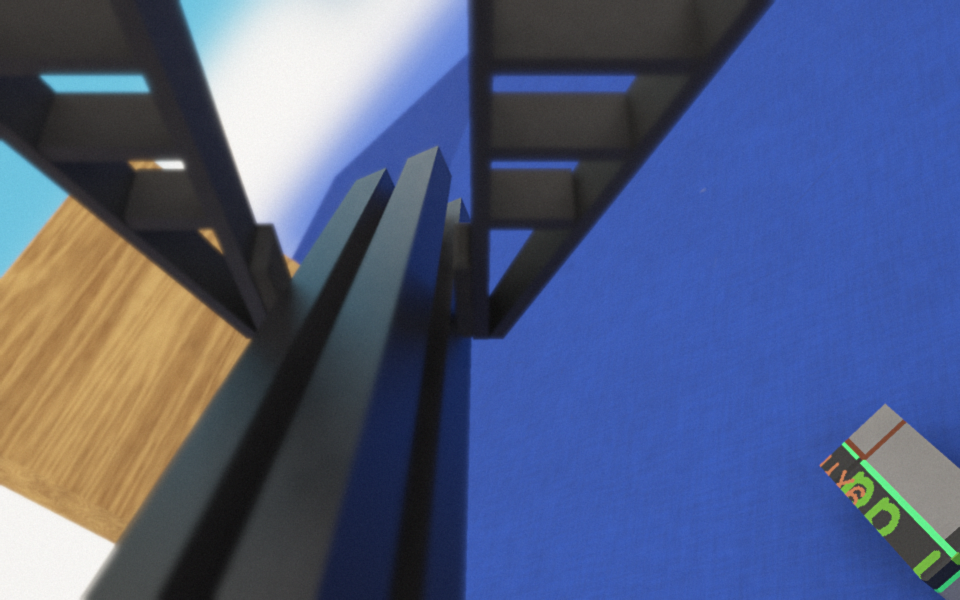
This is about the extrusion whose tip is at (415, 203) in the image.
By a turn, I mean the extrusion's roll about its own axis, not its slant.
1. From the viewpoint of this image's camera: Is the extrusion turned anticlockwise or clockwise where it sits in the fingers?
Anticlockwise
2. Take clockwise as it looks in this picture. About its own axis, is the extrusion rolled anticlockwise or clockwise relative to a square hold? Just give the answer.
Anticlockwise
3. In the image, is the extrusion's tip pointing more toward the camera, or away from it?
Away
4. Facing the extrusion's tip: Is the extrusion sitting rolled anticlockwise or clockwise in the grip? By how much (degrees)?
Clockwise, 22.9 deg
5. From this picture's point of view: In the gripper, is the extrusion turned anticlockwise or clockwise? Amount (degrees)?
Anticlockwise, 22.9 deg
